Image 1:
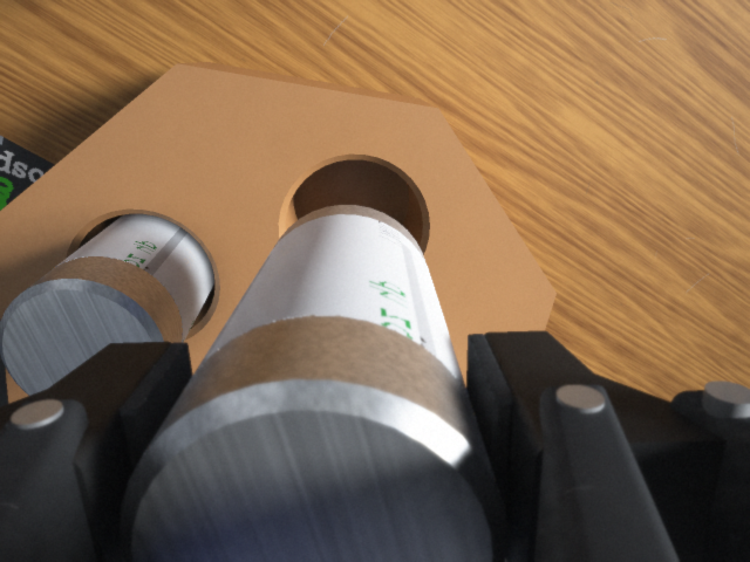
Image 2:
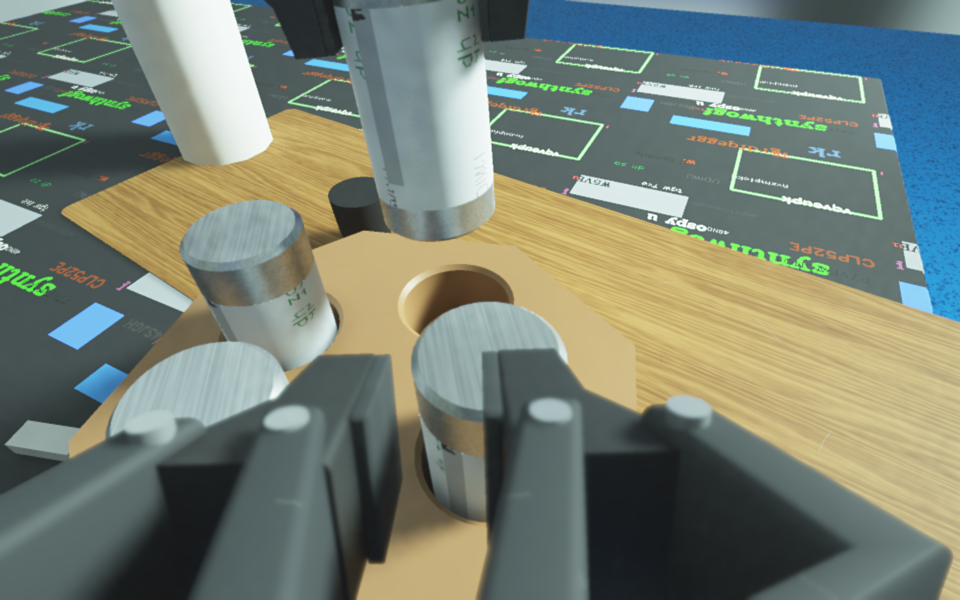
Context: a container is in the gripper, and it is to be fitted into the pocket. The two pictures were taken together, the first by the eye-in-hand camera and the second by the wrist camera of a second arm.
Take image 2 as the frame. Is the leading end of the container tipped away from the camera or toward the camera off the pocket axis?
toward

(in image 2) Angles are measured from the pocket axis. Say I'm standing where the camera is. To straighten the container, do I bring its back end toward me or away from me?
Toward

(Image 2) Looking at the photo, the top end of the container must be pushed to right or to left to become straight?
right

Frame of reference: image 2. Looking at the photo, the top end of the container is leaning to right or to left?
left

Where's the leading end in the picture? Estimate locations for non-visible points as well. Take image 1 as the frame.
x=348, y=282

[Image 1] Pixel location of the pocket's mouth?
x=354, y=230

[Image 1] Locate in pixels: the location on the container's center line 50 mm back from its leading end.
x=335, y=382

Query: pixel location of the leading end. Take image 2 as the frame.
x=440, y=214

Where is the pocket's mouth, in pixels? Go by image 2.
x=456, y=300

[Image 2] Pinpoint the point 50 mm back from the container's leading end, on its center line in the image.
x=417, y=68

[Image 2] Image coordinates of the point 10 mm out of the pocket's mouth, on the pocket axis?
x=454, y=282

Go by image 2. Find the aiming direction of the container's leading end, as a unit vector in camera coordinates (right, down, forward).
[0.09, 0.77, 0.63]

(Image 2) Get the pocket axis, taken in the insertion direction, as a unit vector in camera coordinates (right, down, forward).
[0.03, 0.73, 0.68]

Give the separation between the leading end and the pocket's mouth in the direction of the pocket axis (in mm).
42.9 mm

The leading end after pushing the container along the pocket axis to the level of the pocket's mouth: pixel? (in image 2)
x=448, y=300

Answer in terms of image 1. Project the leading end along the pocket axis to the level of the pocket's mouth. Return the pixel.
x=345, y=230
